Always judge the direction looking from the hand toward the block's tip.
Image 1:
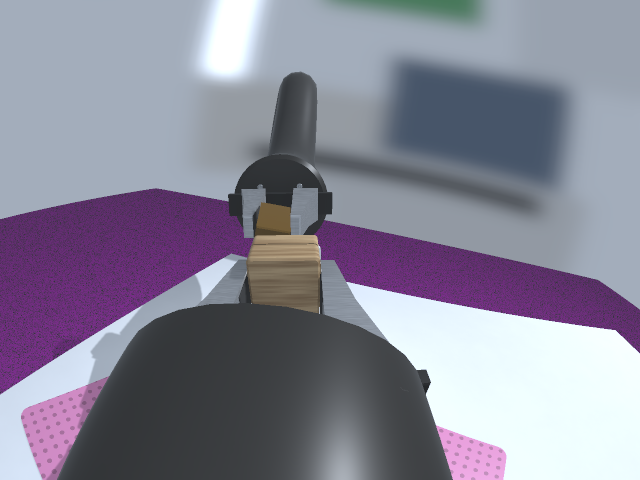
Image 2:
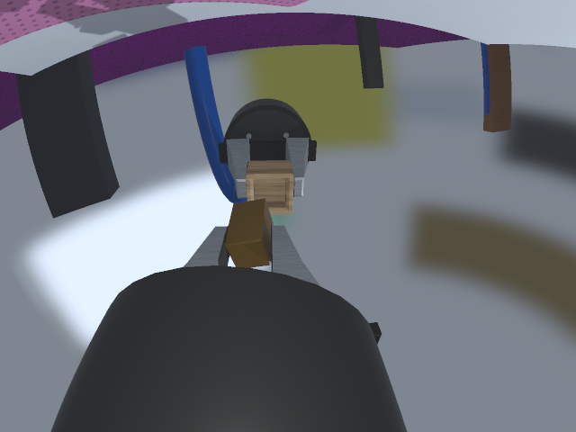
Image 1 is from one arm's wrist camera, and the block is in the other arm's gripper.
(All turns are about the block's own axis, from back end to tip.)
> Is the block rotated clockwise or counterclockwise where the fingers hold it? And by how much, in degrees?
Counterclockwise, 13°
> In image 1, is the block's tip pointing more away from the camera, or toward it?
Toward
